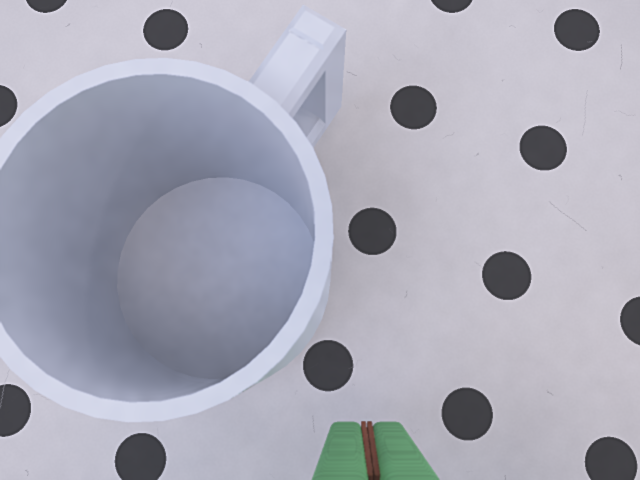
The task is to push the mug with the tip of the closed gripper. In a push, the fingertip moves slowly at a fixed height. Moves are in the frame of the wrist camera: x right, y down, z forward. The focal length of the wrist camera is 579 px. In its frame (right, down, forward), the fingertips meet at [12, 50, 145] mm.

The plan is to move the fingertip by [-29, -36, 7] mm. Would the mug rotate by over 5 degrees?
No

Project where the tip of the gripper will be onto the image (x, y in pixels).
[254, 294]

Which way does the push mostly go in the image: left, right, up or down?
up

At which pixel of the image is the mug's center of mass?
[211, 243]
